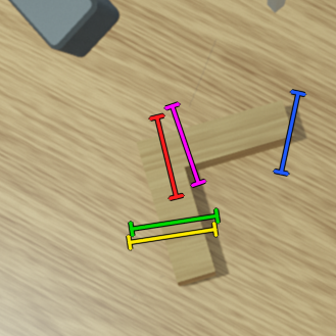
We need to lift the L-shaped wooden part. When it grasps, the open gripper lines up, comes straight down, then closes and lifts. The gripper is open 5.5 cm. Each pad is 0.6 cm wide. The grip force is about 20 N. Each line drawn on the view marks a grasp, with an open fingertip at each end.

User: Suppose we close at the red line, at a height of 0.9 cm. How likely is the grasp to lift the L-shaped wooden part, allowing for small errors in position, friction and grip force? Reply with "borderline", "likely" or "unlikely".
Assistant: unlikely
